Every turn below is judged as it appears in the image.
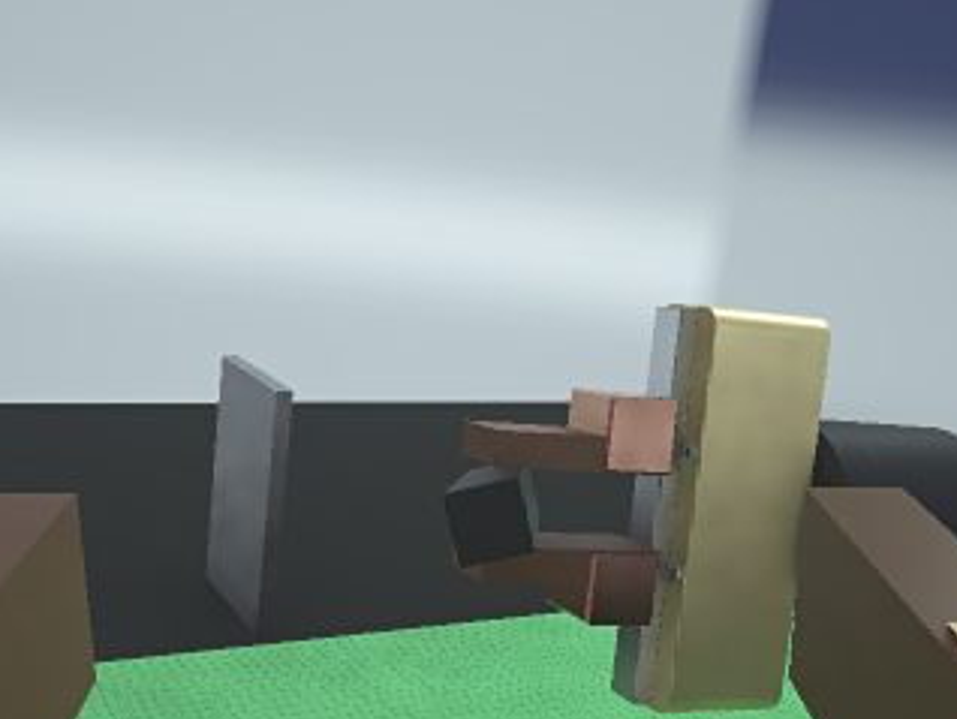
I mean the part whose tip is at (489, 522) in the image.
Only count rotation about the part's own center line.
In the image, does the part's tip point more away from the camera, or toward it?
toward

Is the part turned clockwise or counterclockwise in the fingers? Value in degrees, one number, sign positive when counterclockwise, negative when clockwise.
19.6
